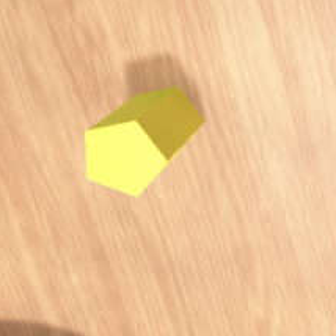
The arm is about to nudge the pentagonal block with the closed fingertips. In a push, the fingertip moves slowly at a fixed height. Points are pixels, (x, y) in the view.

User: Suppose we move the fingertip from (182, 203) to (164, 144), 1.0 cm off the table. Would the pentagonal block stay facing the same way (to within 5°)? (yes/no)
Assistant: yes
